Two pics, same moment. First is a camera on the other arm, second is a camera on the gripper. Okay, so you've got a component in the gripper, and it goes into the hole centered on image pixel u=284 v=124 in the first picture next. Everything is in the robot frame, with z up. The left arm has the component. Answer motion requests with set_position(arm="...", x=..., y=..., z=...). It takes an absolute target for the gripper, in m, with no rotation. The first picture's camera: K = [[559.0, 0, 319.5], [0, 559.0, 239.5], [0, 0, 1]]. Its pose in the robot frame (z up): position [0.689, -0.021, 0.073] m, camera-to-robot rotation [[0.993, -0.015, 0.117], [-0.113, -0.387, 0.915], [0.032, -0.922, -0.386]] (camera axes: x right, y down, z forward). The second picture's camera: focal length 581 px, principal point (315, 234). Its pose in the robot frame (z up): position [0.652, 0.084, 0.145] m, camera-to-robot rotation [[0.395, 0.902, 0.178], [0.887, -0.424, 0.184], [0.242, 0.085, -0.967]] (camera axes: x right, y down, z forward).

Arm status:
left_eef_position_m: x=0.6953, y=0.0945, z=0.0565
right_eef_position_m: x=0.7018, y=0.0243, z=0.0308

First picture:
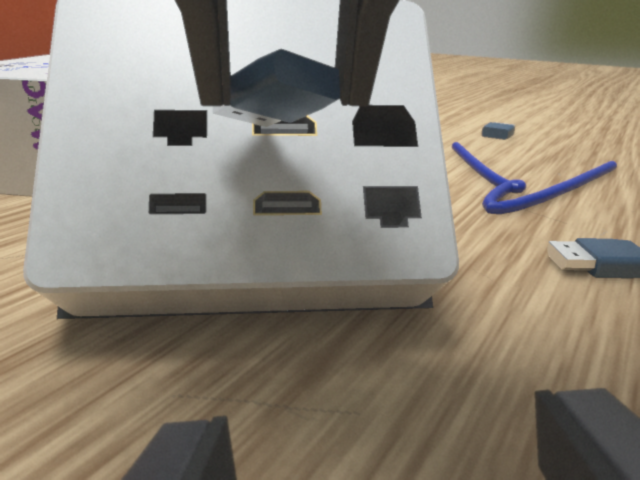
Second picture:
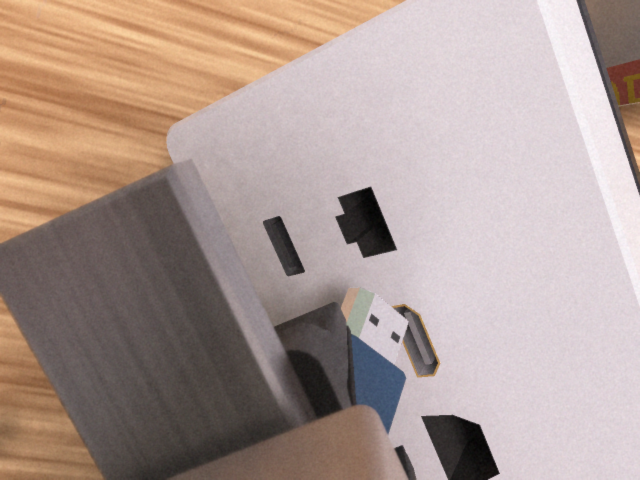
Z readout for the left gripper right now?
0.0565 m
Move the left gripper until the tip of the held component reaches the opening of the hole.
set_position(arm="left", x=0.7056, y=0.0988, z=0.0527)
